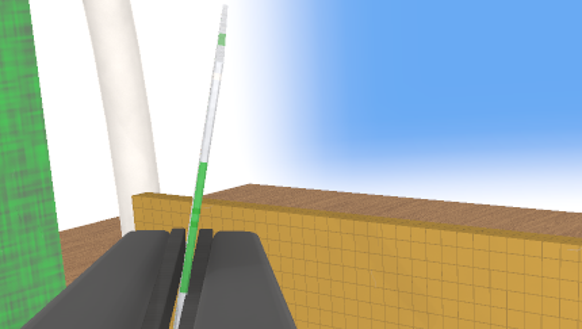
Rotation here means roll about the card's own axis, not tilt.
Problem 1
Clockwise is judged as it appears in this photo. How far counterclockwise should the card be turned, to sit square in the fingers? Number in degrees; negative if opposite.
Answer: 9
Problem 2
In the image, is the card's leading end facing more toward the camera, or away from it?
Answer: away
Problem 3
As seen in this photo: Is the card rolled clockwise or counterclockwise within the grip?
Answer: clockwise
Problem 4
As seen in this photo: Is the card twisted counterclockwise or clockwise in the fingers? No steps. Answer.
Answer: clockwise
